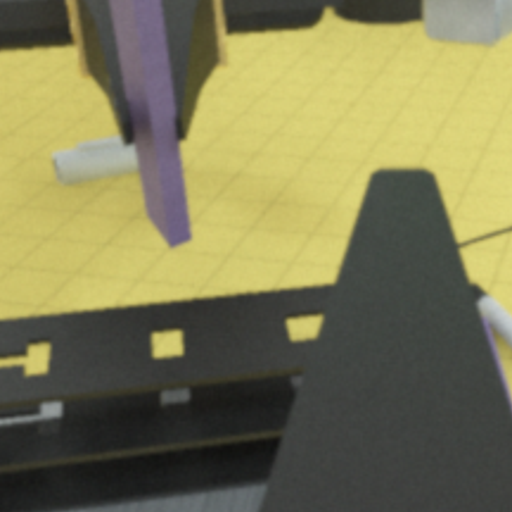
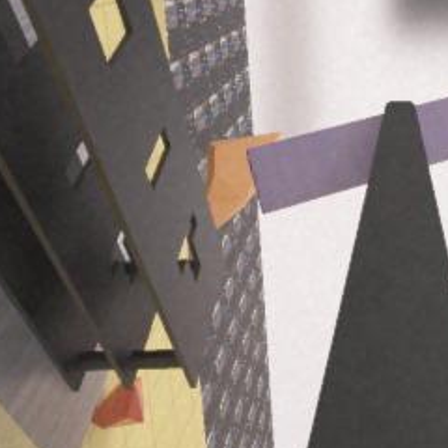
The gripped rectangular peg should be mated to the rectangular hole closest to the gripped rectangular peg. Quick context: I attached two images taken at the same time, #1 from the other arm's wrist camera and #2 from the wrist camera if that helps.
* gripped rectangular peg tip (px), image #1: (169, 228)
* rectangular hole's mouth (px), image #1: (167, 340)
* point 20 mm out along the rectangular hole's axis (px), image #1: (156, 268)
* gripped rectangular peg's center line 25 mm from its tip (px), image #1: (157, 151)
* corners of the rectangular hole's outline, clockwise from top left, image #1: (152, 328), (180, 325), (182, 354), (153, 357)
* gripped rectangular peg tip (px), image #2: (253, 181)
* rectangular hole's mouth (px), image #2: (159, 157)
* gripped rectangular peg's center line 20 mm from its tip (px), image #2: (342, 157)
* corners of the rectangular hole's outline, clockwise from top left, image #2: (164, 125), (171, 147), (153, 191), (145, 169)
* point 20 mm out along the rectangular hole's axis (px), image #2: (245, 156)
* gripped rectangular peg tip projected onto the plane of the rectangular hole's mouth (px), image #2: (138, 184)
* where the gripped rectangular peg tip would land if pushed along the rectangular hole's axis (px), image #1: (181, 315)
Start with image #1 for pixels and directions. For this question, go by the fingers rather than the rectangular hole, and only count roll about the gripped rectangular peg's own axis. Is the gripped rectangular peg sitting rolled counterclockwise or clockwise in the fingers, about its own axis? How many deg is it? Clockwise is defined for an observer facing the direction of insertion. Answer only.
23 degrees counterclockwise
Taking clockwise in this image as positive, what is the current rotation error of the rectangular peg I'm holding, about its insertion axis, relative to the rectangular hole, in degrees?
-22°
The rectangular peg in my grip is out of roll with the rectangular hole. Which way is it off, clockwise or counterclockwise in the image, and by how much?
Counterclockwise, by 22°.
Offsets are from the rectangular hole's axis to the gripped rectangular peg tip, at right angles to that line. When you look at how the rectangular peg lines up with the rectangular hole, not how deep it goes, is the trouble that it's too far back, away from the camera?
Yes
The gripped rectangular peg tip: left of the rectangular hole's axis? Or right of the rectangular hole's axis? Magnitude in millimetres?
4 mm right
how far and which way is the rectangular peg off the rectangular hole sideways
4 mm right
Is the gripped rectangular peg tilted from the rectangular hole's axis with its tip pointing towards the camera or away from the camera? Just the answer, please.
away
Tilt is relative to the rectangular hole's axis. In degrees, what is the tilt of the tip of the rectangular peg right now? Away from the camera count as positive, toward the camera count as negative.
+21°
